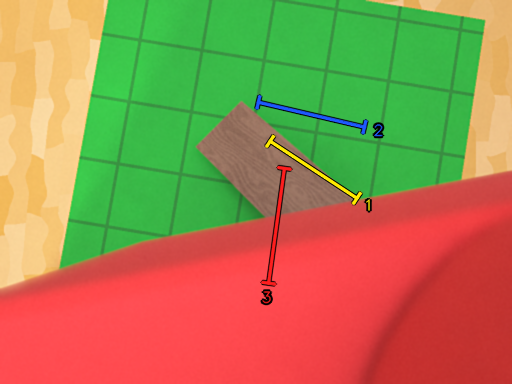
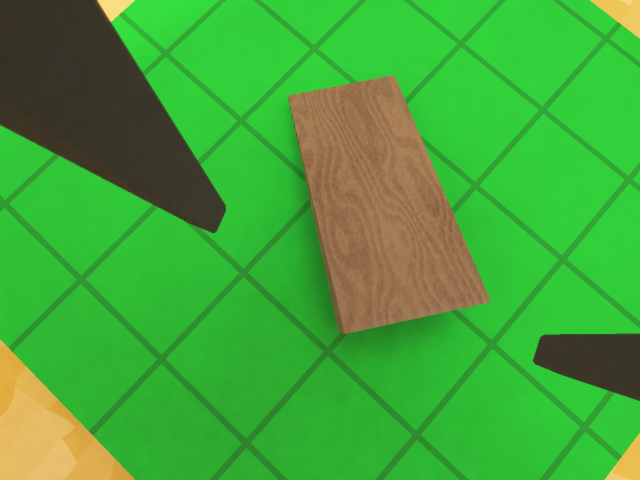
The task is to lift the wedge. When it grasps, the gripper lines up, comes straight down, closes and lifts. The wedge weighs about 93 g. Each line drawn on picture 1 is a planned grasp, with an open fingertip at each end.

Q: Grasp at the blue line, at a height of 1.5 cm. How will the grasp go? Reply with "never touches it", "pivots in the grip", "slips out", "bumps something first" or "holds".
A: never touches it
